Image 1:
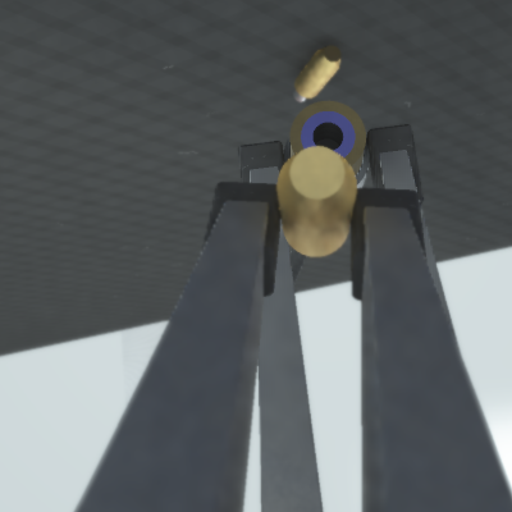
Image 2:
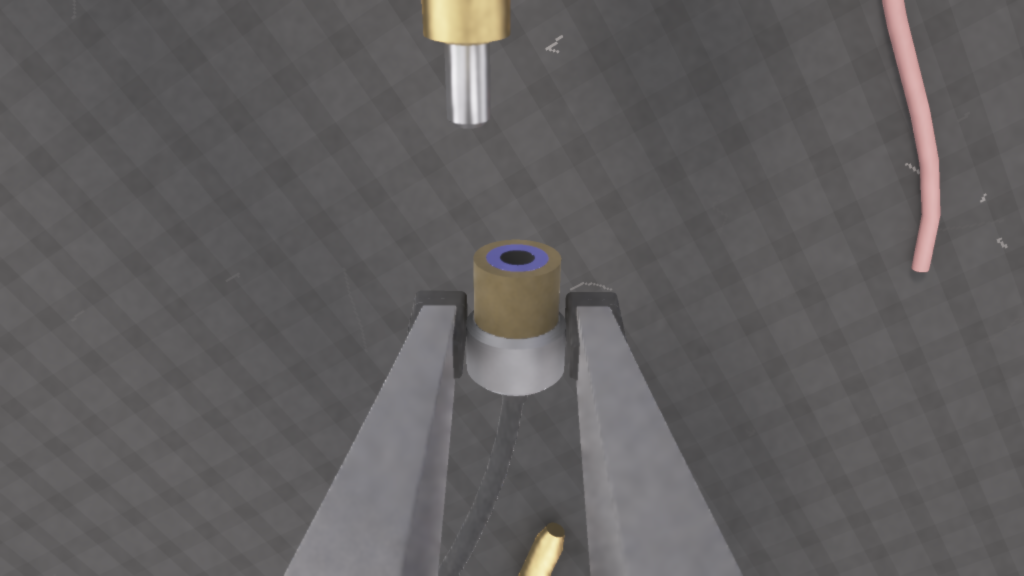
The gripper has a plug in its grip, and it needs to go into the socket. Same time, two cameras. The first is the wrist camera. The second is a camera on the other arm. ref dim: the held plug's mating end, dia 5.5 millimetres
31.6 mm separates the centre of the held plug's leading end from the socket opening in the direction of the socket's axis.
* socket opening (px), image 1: (328, 136)
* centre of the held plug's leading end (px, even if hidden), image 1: (315, 237)
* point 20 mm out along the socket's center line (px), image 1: (330, 102)
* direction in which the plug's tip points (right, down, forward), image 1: [-0.01, 0.25, 0.97]
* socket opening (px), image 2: (517, 257)
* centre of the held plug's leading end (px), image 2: (469, 123)
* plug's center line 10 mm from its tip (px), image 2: (467, 42)
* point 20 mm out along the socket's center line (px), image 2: (519, 147)
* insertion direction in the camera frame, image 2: [-0.01, 0.88, 0.47]
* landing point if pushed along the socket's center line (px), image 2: (471, 337)
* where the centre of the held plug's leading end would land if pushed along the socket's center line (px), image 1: (313, 271)
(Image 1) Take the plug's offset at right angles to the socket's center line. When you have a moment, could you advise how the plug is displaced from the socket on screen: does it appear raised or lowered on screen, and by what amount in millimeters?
Lowered, 27.7 mm
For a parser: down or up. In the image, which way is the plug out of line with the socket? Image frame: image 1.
down
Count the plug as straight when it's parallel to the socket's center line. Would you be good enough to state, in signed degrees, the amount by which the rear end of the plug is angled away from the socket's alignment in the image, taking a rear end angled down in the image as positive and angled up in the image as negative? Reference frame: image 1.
+2°
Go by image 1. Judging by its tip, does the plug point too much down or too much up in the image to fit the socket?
up
